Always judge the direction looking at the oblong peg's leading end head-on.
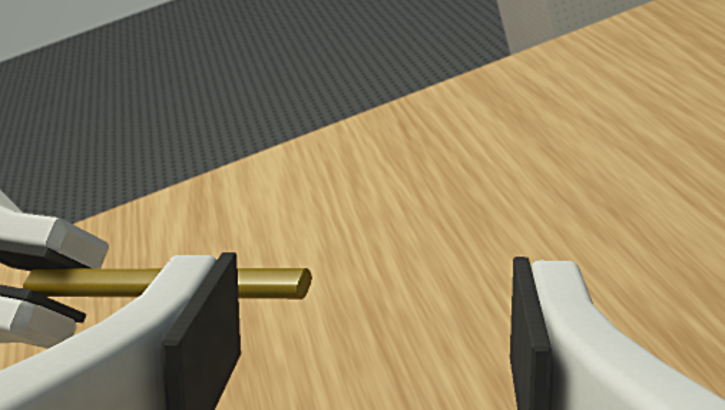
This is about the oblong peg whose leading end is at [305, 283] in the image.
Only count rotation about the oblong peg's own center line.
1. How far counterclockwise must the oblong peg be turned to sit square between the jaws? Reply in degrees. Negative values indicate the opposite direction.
18
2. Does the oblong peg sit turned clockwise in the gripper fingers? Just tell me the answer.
Yes
